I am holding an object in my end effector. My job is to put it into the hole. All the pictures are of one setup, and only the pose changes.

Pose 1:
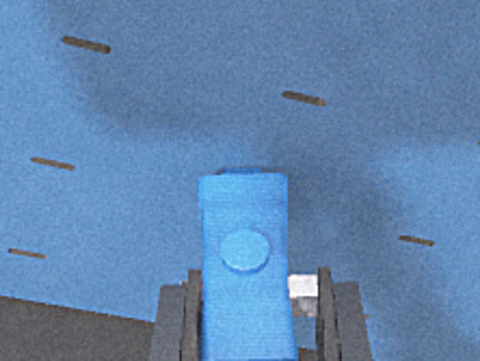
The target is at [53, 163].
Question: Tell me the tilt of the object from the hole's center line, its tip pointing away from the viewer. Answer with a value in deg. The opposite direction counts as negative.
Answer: 2
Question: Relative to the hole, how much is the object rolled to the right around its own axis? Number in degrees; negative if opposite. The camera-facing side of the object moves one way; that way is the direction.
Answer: -20
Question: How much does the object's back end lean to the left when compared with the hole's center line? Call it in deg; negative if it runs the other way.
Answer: -2
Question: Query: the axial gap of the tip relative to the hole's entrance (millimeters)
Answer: 0.7

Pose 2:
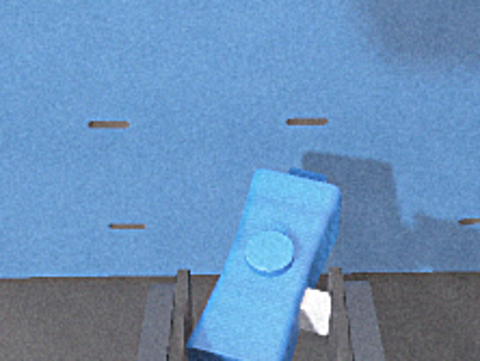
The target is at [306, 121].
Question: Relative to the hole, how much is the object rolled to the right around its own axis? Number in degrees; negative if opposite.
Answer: 0
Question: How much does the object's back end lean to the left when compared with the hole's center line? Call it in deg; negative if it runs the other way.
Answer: 18
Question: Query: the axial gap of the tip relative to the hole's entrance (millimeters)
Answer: 9.2

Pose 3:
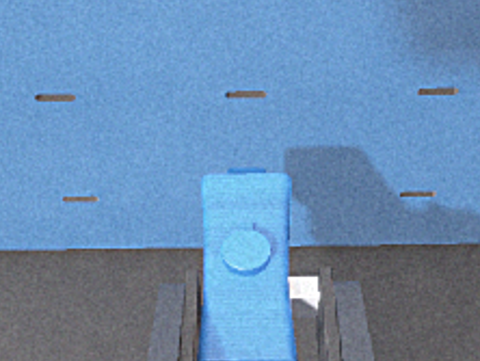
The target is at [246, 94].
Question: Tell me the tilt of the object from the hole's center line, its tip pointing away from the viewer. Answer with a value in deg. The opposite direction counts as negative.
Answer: 0
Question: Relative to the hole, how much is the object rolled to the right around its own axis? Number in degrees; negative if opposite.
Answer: 0
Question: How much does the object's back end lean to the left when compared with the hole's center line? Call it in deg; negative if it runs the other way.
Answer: 0
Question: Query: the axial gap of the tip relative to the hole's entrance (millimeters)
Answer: 16.1

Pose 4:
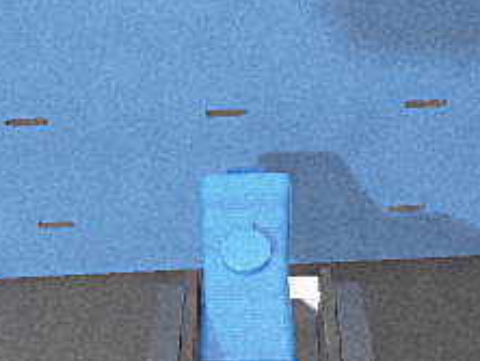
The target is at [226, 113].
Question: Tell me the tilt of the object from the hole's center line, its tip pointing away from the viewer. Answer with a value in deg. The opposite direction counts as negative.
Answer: 0
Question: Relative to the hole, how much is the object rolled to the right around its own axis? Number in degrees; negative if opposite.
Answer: 0
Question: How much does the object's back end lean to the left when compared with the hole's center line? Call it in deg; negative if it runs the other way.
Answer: 2
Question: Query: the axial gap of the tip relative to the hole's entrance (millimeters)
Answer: 9.1

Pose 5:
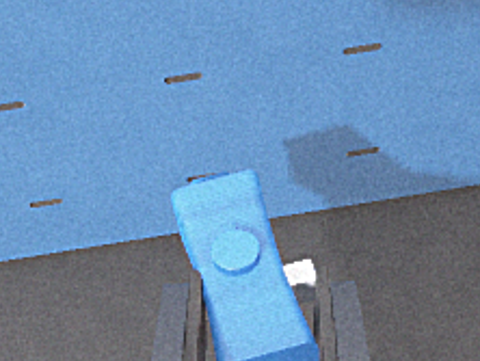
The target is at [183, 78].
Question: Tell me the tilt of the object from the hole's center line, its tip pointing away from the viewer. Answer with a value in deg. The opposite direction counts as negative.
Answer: 1
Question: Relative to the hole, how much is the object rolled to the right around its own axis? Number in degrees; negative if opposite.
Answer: -1
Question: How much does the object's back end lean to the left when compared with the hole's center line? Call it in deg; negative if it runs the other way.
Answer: -7
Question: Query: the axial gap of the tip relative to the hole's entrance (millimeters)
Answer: 26.8

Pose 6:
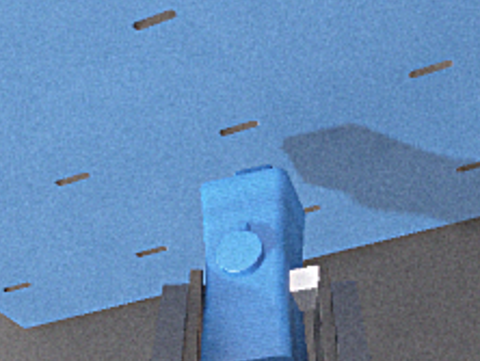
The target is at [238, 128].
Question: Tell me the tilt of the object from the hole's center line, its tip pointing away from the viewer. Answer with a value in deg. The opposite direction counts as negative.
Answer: 4
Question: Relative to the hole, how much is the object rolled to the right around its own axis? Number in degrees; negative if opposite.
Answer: 8
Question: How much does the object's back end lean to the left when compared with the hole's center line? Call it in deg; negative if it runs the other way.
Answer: 0
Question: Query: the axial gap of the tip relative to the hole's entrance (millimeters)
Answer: 7.9

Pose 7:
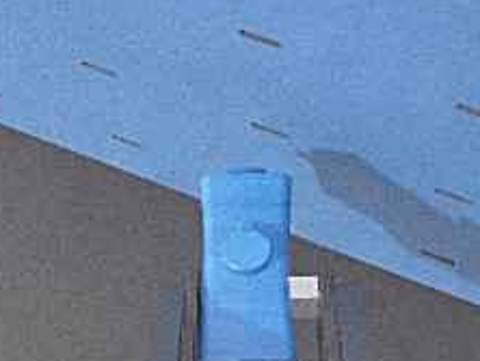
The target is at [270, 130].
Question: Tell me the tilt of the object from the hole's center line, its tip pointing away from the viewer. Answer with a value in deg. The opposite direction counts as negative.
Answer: 22
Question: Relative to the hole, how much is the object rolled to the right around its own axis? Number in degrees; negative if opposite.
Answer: 0
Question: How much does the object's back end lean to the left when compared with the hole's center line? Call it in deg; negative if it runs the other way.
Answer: -20
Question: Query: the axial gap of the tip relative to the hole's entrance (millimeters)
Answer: 9.7

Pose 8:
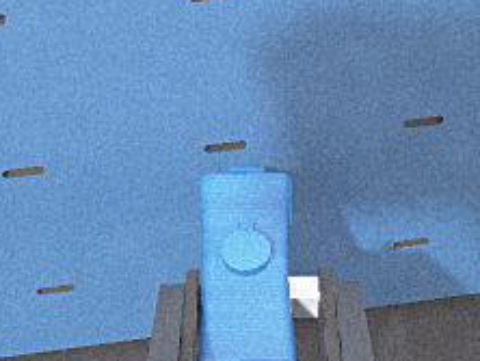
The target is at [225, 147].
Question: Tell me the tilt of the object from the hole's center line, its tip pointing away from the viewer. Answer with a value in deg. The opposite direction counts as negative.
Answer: -9
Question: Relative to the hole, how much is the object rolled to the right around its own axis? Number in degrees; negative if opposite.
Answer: 1
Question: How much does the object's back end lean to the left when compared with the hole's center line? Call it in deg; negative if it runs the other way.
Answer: 9
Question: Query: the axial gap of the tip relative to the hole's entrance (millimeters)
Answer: 3.8
